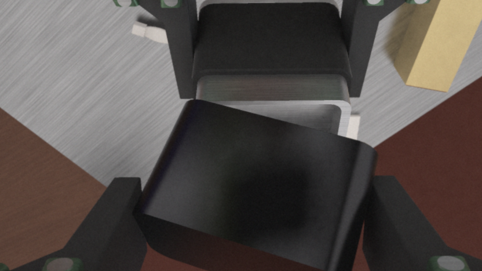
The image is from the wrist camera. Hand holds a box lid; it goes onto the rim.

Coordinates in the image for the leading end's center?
(277, 150)
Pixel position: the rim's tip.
(272, 132)
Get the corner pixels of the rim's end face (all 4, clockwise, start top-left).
(193, 101), (353, 100), (341, 159), (201, 160)
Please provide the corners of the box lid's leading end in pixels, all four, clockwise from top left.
(181, 93), (383, 146), (363, 201), (197, 154)
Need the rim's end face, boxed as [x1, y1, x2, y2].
[193, 100, 353, 160]
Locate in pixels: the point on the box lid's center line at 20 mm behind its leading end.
(255, 212)
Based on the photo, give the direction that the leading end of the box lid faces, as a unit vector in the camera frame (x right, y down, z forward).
[0.32, -0.81, 0.48]
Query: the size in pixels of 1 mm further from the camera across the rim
2.0
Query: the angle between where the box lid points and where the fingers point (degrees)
42.6
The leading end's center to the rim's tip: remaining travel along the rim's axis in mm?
21.7 mm
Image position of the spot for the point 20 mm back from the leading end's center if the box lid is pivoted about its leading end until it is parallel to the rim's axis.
(280, 208)
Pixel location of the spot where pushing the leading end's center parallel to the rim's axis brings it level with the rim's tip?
(275, 98)
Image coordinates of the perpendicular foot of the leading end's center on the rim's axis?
(274, 183)
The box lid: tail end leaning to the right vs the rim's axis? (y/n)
no
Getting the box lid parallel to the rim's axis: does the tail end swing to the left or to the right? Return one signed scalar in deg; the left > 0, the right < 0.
-19.5
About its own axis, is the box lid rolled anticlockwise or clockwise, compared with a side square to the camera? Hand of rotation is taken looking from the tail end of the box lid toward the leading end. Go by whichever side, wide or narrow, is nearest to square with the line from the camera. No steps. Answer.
anticlockwise
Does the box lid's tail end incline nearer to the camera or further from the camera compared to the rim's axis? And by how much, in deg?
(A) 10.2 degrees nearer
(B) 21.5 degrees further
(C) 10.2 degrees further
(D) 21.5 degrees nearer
C
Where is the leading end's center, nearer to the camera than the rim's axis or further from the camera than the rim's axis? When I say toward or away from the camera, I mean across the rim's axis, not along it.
nearer
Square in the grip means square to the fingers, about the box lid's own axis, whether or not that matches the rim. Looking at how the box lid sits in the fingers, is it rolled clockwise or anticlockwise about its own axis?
anticlockwise
